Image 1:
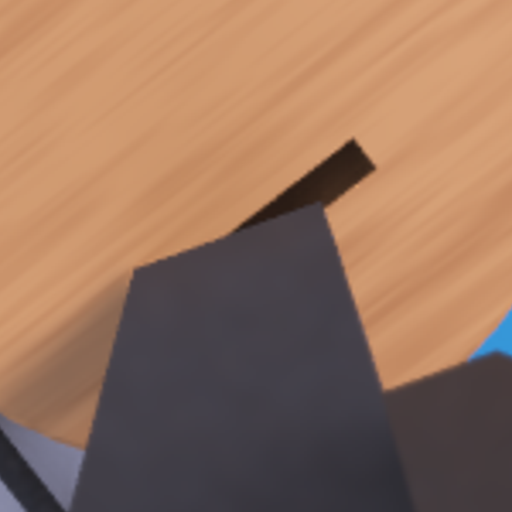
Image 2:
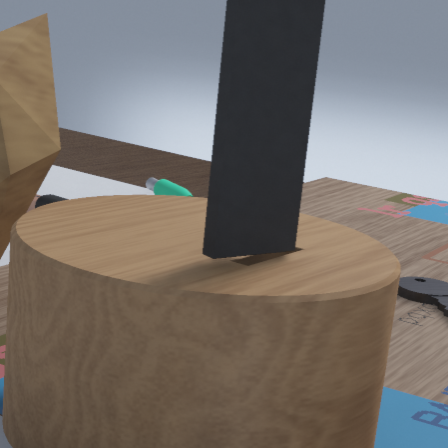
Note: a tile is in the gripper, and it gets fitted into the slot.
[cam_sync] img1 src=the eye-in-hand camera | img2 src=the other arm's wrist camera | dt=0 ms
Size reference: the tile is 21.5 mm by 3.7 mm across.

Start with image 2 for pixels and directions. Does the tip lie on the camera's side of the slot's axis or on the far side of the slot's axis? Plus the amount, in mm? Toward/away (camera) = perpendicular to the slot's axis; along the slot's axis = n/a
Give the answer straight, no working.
5.3 mm to the camera's side
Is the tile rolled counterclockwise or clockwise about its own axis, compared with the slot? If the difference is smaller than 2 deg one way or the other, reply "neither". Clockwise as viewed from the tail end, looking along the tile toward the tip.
Clockwise
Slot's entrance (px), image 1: (284, 216)
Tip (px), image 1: (232, 250)
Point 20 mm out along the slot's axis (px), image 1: (291, 254)
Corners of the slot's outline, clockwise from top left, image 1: (191, 262), (352, 138), (376, 169), (216, 292)
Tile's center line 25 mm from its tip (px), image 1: (233, 306)
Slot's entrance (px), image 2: (268, 254)
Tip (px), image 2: (249, 252)
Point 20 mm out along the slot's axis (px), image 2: (279, 160)
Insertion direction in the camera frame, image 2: [-0.11, 0.95, 0.29]
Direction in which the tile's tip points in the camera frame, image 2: [-0.11, 0.95, 0.29]
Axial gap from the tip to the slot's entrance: 1.3 mm
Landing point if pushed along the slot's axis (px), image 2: (248, 259)
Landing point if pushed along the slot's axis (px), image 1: (232, 248)
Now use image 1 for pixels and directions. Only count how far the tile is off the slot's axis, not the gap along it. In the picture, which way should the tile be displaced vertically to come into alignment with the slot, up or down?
Up
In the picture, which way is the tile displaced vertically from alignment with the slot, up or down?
Down
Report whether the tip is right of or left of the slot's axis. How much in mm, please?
5.5 mm left
